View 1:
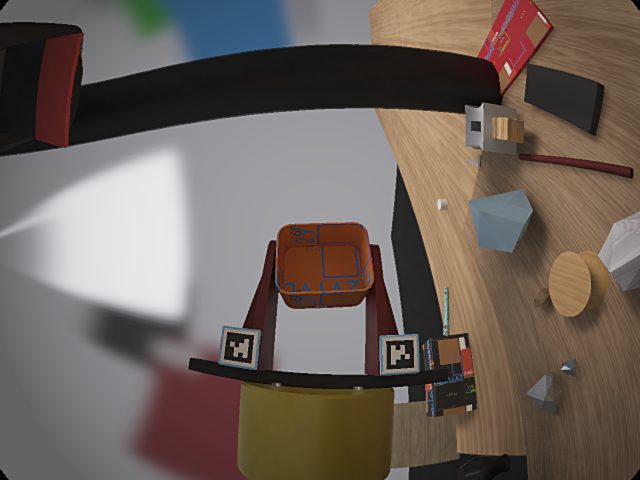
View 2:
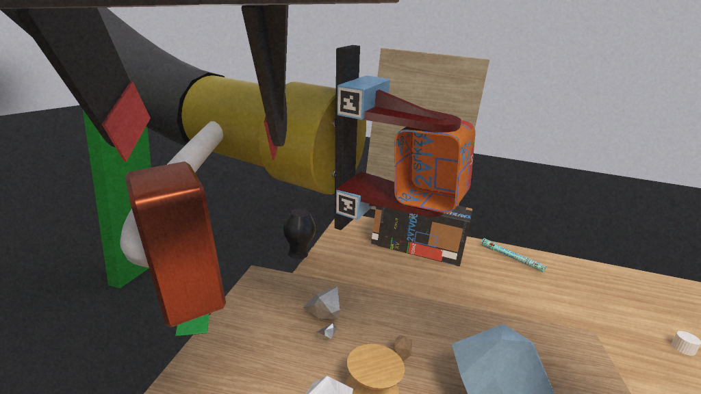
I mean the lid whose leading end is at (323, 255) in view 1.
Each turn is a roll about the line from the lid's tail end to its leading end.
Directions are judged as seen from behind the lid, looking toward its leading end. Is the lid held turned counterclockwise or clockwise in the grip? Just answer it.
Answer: clockwise
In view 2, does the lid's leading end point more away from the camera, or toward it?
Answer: toward
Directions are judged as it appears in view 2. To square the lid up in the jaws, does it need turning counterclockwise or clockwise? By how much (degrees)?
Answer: 5° clockwise
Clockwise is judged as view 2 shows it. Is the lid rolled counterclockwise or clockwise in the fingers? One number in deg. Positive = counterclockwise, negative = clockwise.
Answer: 5
